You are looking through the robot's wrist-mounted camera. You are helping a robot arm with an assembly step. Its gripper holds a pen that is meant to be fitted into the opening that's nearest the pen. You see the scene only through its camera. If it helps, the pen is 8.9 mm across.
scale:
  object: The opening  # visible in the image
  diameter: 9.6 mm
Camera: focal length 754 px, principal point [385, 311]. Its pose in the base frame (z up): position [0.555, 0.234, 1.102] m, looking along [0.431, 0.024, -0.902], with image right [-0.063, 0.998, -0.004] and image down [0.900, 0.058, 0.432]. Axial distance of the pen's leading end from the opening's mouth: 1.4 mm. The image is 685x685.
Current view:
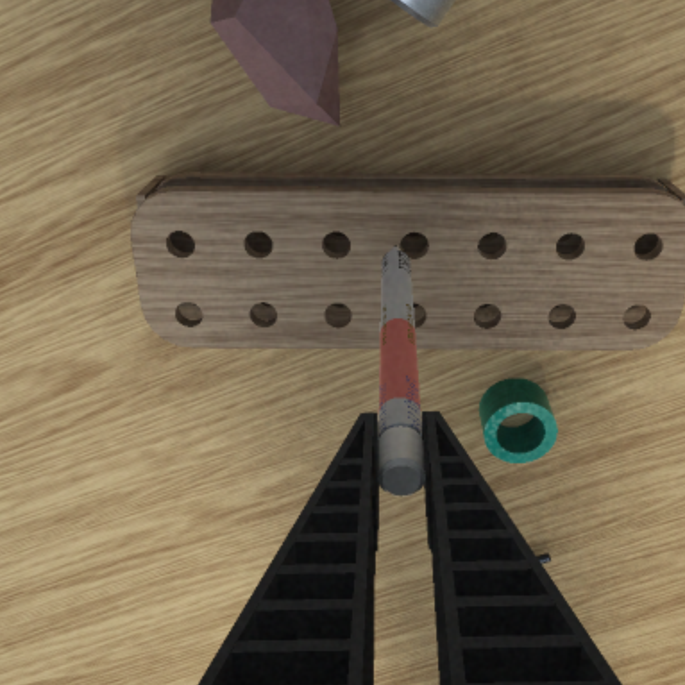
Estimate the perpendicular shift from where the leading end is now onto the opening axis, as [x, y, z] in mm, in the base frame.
[-0.1, 6.2, 0.0]
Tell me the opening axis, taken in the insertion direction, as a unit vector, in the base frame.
[0.00, 0.00, -1.00]
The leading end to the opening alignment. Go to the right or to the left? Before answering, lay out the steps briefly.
Leading end at [395, 246], opening at [414, 245]
Gap along the axis ≈ 1.4 mm
Pushed straight in, it lands at [395, 244]
Its miss has a component of 18.7 px to the left
Scale that way ≈ 3.02 px/mm
Offset = 18.7 / 3.02 = 6.2 mm
So: Right
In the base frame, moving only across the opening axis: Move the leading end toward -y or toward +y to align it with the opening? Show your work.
Move to the right ≈ 6.2 mm, along [-0.13, 0.99, 0.00]
Move further from the camera ≈ 0.7 mm, along [0.99, 0.13, 0.00]
y: 6.2 × 0.99 + 0.7 × 0.13 = 6.2 mm
So: +y
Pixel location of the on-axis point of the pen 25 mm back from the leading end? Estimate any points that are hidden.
[396, 276]
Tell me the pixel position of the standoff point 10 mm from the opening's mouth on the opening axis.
[415, 256]
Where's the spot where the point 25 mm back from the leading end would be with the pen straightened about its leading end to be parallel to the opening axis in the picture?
[396, 276]
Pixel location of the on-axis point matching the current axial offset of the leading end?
[414, 247]
